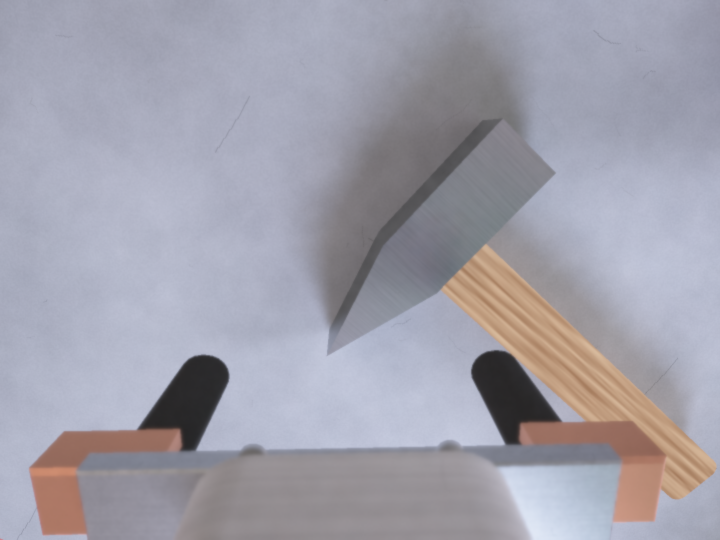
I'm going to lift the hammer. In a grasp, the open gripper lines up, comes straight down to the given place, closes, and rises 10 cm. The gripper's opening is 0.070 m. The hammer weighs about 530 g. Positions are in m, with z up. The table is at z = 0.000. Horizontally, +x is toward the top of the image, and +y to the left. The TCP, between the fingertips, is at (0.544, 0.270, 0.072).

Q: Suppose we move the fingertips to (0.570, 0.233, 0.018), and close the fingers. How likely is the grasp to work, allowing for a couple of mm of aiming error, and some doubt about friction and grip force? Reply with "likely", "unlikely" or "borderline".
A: borderline

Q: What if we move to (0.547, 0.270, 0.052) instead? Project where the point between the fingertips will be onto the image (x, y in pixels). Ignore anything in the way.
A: (350, 334)

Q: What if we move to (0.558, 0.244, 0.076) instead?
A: (441, 332)
